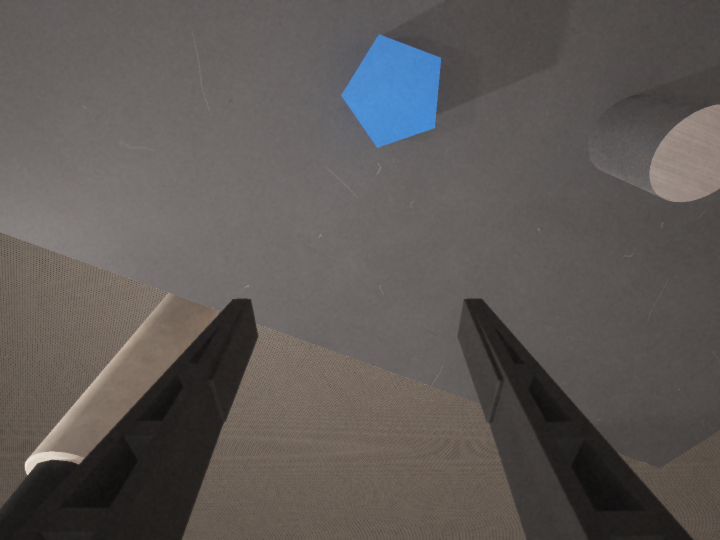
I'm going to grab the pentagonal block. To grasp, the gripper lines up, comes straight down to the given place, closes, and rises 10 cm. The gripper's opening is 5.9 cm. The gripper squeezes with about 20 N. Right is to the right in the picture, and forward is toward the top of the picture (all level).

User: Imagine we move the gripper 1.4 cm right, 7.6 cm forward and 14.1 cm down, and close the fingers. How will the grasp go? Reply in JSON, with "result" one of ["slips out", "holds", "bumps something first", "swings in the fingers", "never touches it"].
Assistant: {"result": "slips out"}

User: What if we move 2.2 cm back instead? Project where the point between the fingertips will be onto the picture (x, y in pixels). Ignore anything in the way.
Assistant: (357, 372)

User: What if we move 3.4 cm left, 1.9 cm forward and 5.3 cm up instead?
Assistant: (88, 452)
